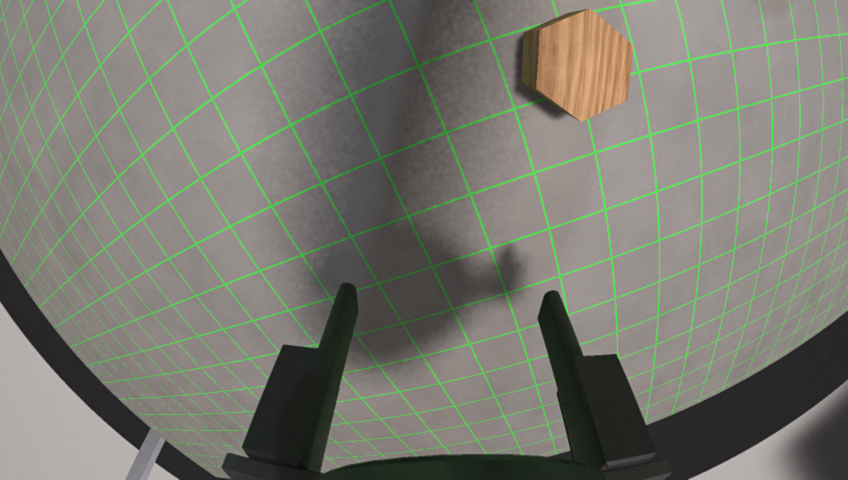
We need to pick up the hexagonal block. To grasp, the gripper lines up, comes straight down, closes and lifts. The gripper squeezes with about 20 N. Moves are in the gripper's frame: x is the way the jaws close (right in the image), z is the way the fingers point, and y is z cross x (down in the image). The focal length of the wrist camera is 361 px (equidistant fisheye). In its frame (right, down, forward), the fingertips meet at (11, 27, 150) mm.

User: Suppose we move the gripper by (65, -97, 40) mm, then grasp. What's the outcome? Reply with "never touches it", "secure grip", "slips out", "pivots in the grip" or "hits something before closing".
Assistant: secure grip

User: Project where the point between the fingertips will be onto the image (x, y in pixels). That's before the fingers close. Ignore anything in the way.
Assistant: (603, 74)

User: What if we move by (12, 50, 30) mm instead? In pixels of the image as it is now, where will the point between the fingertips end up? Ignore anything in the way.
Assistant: (463, 336)

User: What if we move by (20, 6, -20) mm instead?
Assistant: (499, 349)

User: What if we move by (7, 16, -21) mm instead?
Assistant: (464, 366)

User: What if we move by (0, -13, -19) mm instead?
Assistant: (454, 312)

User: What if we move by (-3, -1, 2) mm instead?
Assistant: (442, 298)

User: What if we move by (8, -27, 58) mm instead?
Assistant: (465, 192)
